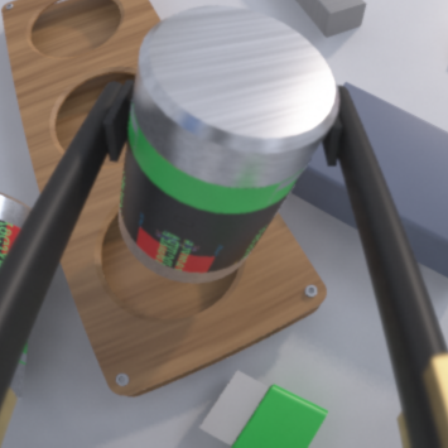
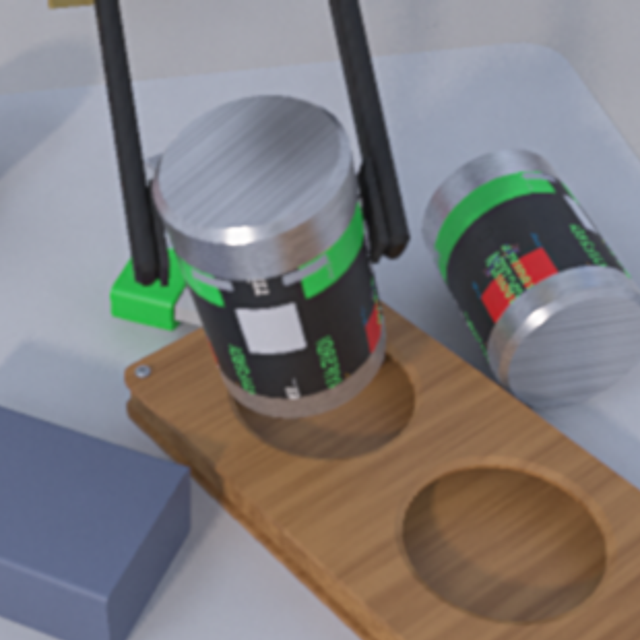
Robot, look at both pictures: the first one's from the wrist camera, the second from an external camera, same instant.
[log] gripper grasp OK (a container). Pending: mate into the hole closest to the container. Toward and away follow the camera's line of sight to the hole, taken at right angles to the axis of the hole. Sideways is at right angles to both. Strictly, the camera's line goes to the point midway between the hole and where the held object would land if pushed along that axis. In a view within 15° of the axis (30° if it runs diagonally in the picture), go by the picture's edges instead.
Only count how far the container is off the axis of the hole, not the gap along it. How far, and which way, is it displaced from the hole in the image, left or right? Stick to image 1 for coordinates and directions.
9.0 mm right

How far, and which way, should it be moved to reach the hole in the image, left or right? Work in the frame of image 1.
9.0 mm left

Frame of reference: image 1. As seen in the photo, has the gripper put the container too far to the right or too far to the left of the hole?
It has put it too far to the right.

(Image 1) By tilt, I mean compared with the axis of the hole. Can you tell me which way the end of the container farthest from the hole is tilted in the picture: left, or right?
Right

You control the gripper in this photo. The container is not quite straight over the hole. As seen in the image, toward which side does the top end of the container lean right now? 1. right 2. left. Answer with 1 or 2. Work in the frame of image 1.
1
